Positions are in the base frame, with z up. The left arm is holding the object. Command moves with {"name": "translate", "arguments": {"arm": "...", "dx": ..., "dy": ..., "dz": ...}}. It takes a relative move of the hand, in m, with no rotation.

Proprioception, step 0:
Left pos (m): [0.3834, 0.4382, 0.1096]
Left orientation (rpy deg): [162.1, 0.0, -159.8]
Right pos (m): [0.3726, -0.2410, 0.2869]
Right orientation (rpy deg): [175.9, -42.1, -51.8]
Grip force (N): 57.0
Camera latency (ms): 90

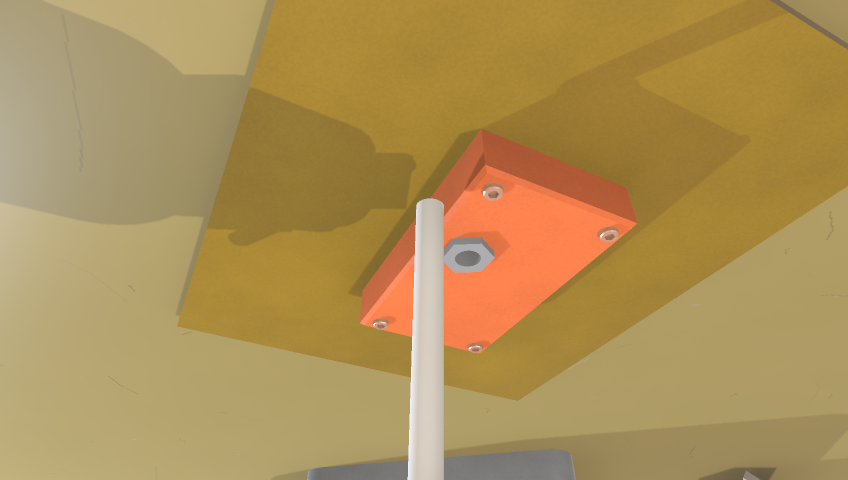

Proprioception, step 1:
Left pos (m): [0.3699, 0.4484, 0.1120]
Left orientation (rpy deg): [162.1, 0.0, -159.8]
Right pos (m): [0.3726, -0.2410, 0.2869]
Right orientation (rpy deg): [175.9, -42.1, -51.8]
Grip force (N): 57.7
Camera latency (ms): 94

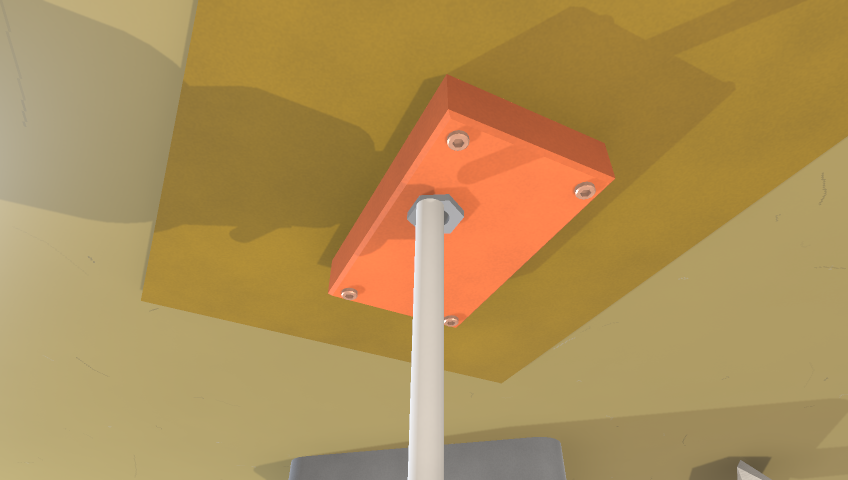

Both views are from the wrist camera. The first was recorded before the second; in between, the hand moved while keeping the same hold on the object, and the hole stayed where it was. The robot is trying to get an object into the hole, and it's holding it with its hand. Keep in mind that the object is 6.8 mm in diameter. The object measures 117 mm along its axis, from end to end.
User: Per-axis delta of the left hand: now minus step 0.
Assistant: [-0.0135, 0.0102, 0.0024]

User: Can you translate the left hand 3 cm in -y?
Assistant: {"name": "translate", "arguments": {"arm": "left", "dx": 0.0000, "dy": -0.0300, "dz": 0.0000}}
